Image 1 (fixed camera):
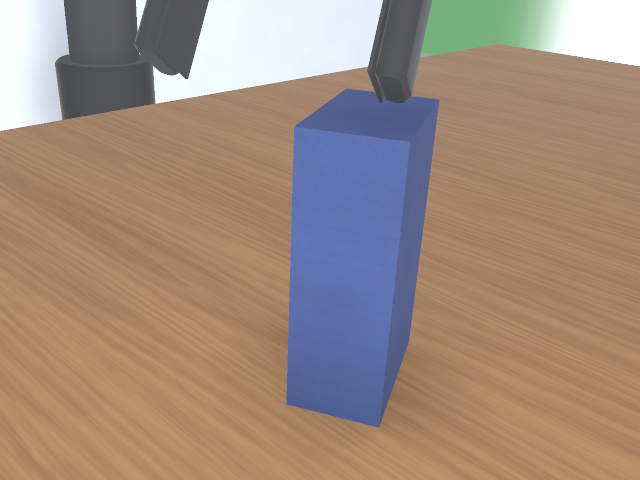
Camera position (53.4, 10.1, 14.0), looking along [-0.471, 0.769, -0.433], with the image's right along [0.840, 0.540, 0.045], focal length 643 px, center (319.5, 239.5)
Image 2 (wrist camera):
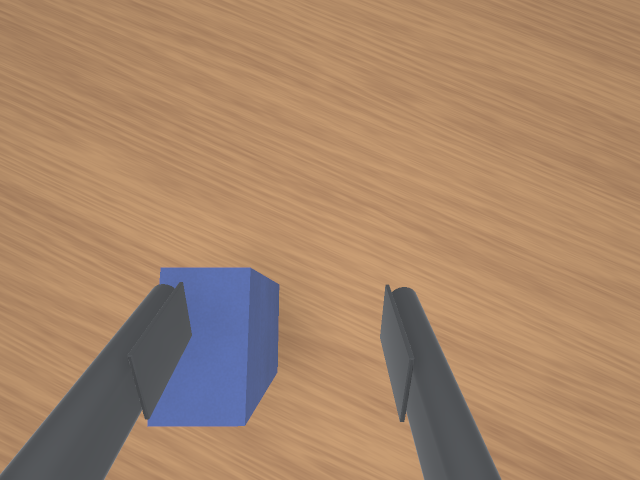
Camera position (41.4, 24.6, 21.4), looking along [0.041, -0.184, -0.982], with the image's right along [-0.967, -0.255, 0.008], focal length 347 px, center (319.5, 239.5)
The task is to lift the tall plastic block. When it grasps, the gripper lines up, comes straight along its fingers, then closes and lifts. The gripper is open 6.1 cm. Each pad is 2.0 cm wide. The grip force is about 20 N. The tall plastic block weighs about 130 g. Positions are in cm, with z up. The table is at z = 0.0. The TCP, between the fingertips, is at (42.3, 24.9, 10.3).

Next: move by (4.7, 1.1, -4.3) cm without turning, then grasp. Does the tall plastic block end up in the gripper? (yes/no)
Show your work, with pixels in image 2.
Open fingertips: (112, 306) and (253, 308)
Their height above the table: 6.0 cm
Way in: a finger hits the tall plastic block at (232, 420).
Answer: no
